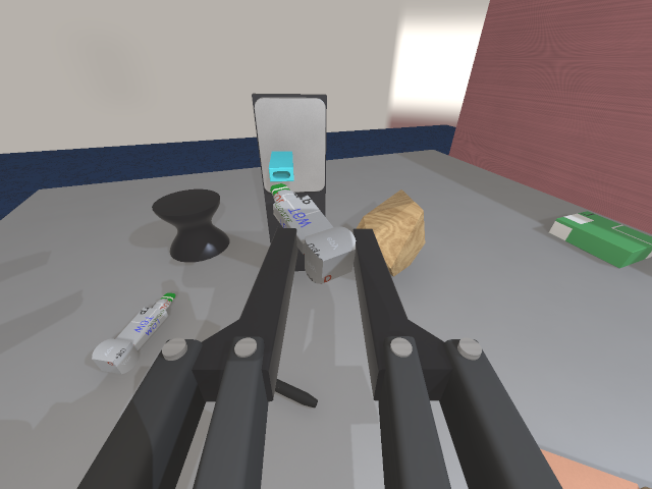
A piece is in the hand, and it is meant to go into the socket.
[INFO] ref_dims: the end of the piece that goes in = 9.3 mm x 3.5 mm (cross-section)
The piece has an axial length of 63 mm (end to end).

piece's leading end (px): [277, 186]
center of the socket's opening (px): [281, 175]
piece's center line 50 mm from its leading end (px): [322, 246]
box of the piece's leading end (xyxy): [270, 183, 283, 189]
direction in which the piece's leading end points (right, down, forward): [-0.50, -0.61, 0.62]
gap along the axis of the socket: 23.0 mm
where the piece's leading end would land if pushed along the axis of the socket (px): [278, 171]
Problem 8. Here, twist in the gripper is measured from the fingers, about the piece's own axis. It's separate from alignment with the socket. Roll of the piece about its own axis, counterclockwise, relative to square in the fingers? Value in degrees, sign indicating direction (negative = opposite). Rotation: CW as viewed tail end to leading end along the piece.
-3
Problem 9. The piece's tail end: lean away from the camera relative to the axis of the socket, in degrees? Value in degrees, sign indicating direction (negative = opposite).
+6
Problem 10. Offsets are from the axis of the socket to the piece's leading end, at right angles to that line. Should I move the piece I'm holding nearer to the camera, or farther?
I should move it farther.
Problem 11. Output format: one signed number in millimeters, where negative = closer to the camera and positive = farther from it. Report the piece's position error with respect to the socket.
-1.8
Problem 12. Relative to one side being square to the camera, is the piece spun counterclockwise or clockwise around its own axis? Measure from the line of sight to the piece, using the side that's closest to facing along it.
clockwise
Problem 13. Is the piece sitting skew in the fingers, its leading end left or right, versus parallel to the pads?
left
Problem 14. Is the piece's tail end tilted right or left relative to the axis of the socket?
right
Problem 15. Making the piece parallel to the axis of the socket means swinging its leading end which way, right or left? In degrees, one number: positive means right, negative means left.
+24
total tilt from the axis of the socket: 25°
